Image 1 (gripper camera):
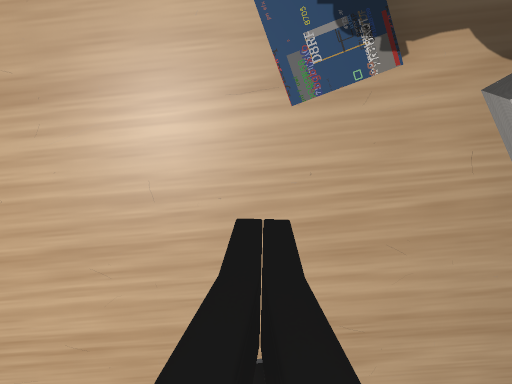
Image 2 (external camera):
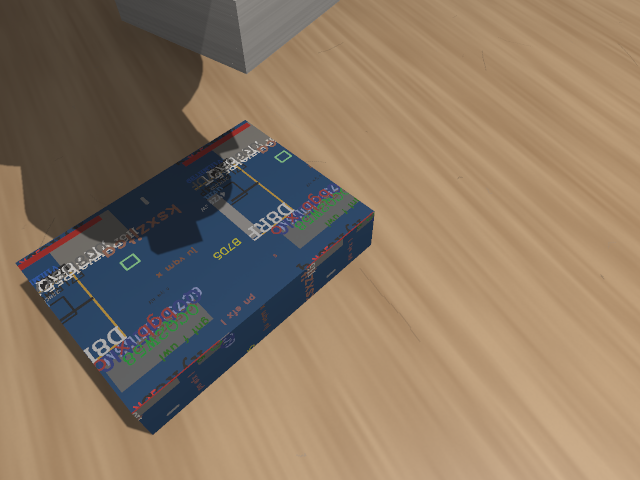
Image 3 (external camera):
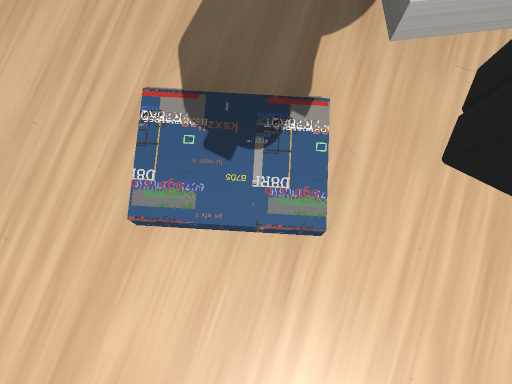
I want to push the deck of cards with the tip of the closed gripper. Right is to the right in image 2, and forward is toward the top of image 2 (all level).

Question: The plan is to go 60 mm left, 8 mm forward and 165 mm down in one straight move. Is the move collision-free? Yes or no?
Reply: Yes
